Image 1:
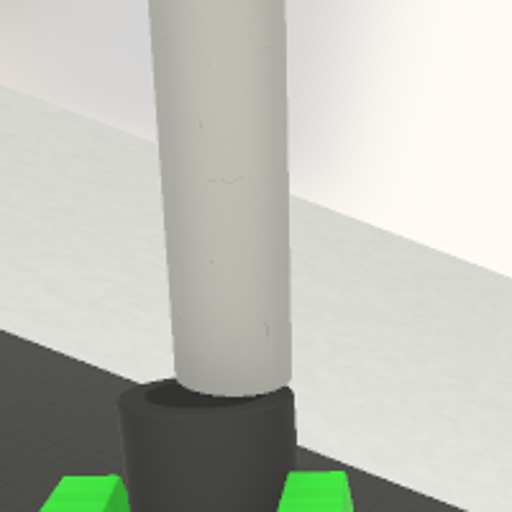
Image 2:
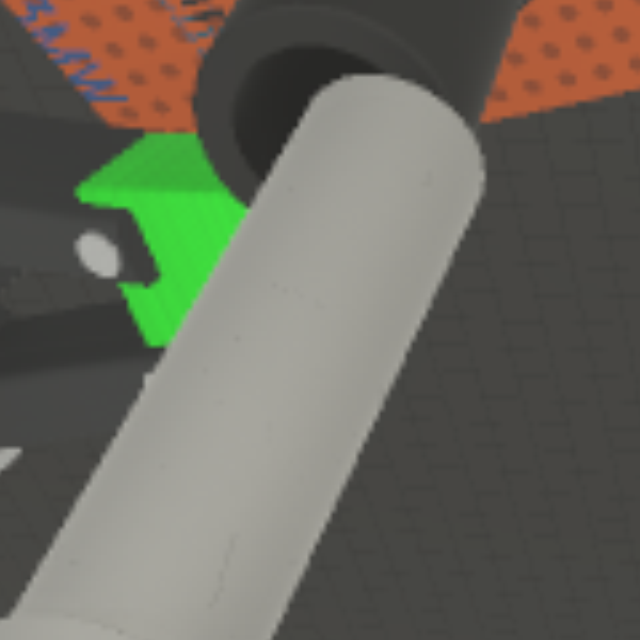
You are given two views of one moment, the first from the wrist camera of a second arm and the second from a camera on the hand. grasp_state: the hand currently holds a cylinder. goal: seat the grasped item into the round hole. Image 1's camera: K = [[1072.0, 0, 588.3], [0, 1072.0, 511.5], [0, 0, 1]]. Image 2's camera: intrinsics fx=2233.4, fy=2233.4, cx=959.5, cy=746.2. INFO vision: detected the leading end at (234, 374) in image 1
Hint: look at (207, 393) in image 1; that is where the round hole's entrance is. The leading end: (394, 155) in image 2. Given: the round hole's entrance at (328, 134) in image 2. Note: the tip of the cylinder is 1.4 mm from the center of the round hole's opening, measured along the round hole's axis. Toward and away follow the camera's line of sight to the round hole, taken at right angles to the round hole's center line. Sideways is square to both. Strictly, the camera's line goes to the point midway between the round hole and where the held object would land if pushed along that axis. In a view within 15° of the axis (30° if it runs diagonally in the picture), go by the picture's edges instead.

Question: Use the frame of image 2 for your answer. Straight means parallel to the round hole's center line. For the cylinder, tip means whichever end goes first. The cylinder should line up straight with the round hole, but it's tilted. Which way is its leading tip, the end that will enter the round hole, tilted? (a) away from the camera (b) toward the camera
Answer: b
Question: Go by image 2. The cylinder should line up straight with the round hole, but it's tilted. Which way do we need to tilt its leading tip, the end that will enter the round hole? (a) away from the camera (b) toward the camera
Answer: a
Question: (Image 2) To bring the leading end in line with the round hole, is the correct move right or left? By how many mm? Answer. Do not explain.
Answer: left, 5 mm
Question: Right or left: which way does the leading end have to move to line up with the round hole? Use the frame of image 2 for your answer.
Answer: left
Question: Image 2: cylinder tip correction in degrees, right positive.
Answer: -3
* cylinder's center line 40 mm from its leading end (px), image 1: (220, 52)
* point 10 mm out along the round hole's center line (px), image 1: (200, 315)
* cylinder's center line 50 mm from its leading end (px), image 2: (167, 585)
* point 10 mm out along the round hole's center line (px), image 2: (300, 195)
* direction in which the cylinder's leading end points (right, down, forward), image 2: [0.14, -0.74, 0.65]
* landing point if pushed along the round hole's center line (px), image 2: (397, 147)
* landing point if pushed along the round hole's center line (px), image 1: (235, 384)
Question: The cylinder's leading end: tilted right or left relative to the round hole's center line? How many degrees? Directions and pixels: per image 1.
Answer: left, 2°
